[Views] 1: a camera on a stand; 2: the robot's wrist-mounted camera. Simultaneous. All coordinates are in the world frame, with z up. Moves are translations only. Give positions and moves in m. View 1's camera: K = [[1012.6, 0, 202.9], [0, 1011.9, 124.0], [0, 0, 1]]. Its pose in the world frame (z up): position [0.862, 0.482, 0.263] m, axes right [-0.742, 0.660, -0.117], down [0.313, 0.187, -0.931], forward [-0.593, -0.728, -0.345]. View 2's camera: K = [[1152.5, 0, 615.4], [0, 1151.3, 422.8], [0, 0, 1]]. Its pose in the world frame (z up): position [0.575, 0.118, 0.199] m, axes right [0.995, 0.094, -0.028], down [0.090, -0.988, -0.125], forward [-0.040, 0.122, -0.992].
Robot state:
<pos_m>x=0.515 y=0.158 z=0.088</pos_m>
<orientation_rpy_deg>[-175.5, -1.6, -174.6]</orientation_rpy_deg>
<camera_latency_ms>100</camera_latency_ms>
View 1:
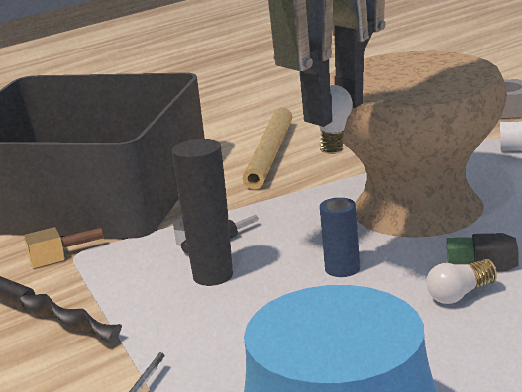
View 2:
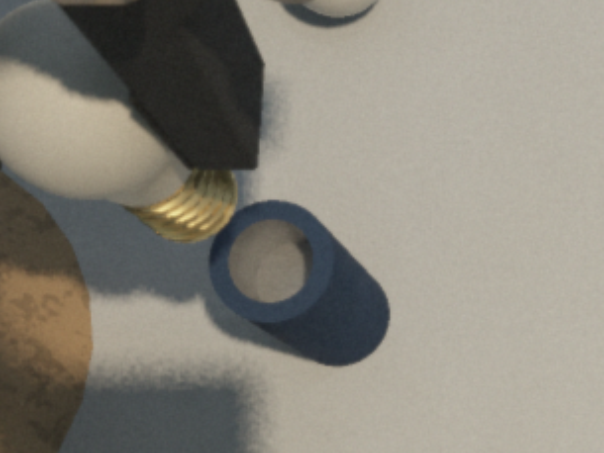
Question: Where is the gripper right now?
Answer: x=0.515 y=0.158 z=0.088
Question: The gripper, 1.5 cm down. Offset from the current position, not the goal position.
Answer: x=0.000 y=0.000 z=-0.015
